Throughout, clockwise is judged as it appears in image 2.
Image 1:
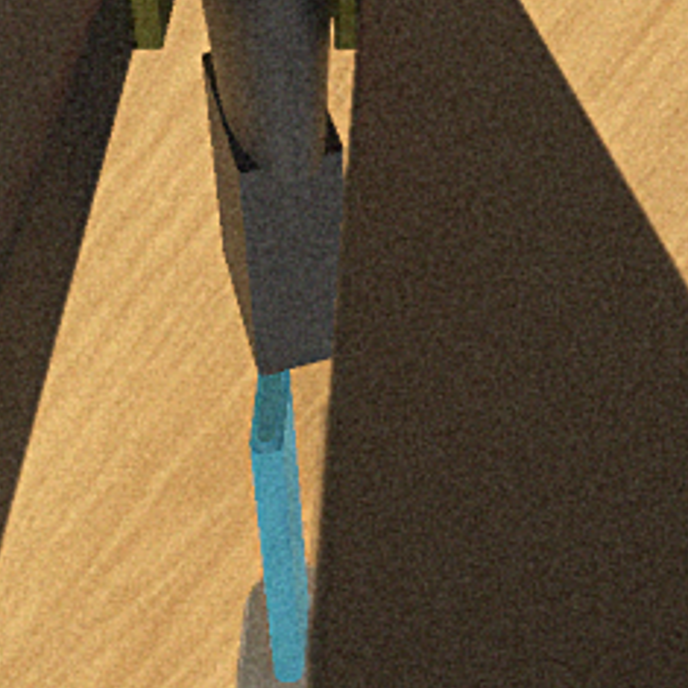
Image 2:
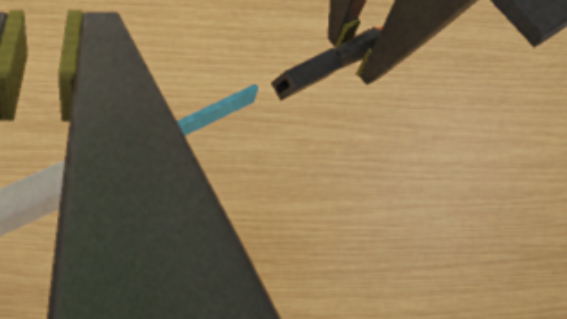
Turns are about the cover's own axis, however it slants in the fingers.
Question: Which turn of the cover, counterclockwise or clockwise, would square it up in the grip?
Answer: counterclockwise
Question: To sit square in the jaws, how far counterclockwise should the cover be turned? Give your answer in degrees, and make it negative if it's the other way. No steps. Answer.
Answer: 18.5
